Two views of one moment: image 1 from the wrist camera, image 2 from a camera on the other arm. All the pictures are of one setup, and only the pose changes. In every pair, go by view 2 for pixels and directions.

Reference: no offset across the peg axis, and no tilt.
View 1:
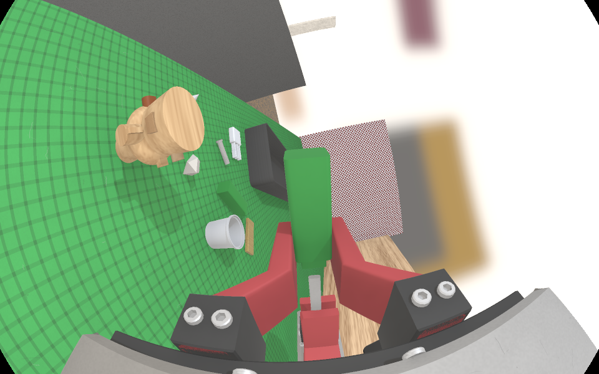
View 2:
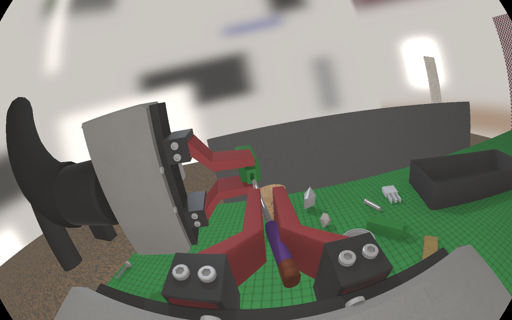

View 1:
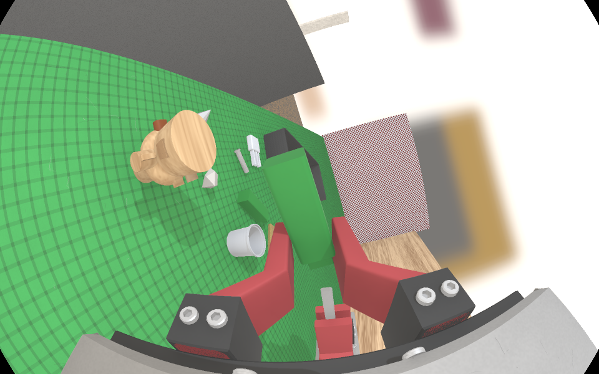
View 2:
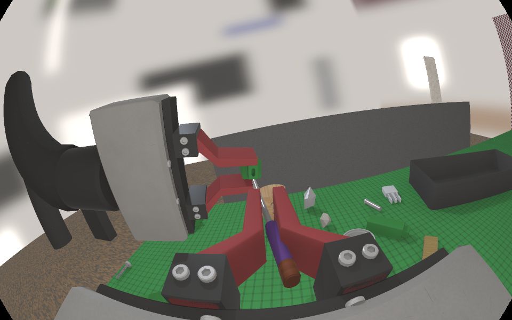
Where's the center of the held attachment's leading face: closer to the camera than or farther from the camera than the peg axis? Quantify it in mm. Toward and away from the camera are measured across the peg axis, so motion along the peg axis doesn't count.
1.2 mm farther

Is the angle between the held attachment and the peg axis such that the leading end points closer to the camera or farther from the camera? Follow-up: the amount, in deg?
8° closer

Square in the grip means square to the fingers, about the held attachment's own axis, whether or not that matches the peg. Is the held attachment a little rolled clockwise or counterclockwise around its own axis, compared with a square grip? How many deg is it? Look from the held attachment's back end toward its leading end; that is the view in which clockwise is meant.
0°
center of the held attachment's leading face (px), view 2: (253, 172)
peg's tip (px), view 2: (254, 183)
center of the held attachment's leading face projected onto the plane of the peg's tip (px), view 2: (257, 183)
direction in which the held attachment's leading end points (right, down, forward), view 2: [0.18, 0.22, -0.96]

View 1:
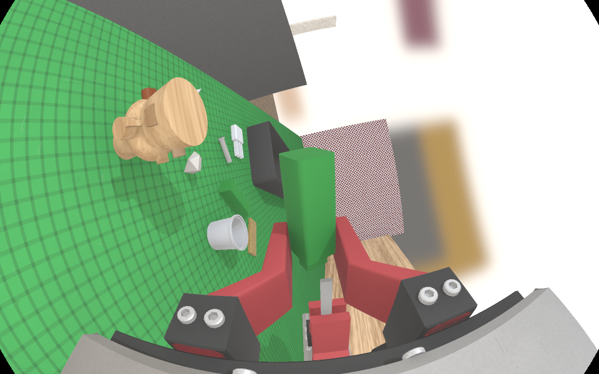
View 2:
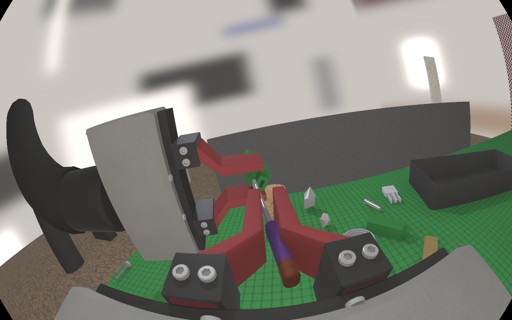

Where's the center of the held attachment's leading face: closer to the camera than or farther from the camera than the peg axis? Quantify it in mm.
6.7 mm farther

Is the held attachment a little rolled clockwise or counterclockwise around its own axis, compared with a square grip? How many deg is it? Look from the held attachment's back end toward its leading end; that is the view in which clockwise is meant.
29° counterclockwise

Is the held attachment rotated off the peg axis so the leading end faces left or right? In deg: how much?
0°
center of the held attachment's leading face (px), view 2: (261, 183)
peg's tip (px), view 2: (254, 183)
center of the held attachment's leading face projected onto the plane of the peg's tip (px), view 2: (263, 188)
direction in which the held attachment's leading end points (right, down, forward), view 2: [0.19, 0.35, -0.92]

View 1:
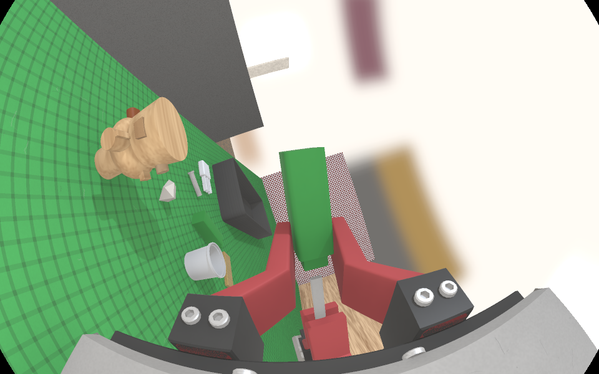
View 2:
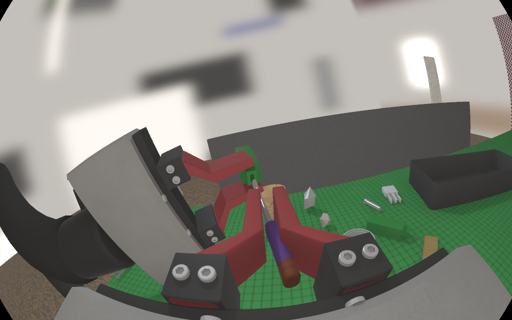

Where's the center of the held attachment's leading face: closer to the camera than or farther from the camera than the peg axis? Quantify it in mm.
0.0 mm

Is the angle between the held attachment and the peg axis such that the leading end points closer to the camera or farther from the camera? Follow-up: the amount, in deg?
0°

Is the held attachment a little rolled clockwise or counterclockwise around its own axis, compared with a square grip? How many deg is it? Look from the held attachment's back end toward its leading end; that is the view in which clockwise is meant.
13° counterclockwise

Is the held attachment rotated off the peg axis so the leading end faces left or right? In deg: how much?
0°
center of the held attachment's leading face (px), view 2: (252, 178)
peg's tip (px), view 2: (254, 183)
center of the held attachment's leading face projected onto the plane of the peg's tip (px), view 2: (254, 183)
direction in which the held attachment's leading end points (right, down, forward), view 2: [0.18, 0.35, -0.92]

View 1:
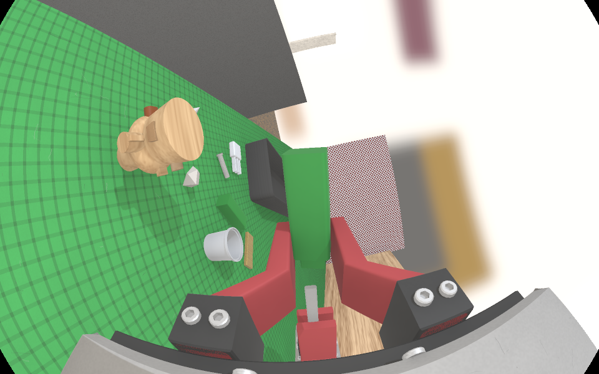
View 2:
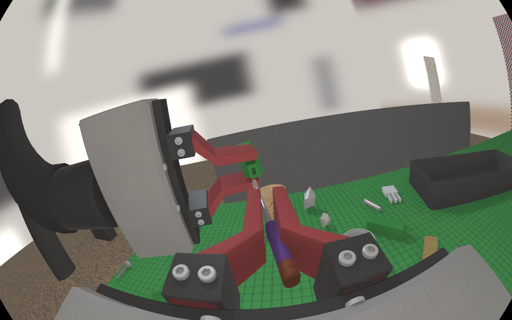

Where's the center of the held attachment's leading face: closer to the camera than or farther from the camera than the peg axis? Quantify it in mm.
2.0 mm closer

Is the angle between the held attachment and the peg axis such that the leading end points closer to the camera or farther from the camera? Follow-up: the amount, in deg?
0°

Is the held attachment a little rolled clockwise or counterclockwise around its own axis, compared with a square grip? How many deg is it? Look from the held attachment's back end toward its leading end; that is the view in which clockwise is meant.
10° clockwise

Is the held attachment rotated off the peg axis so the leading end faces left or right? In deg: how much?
0°
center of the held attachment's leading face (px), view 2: (253, 171)
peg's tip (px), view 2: (254, 183)
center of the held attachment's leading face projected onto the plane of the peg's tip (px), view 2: (257, 179)
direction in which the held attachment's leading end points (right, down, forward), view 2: [0.18, 0.35, -0.92]
